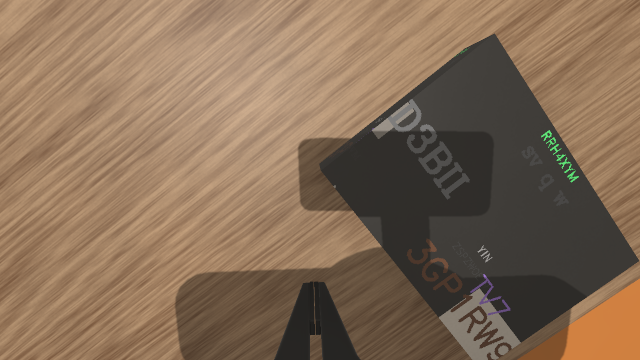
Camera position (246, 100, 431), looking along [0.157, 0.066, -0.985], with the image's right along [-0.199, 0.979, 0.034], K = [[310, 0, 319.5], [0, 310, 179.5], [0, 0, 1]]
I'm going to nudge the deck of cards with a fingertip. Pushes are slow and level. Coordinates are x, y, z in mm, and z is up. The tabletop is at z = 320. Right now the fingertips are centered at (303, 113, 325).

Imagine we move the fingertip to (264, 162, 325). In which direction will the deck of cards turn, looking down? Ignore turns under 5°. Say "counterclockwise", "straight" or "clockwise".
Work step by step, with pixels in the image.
The push goes from (313, 287) to (469, 209).
In the image, it goes mostly right.
The center of mass is at (472, 210). Projected to the push's height, it's at (466, 207).
The push's line passes through the center of mass.
Pushing right, through the center of mass, slides it with almost no turn.
Answer: straight
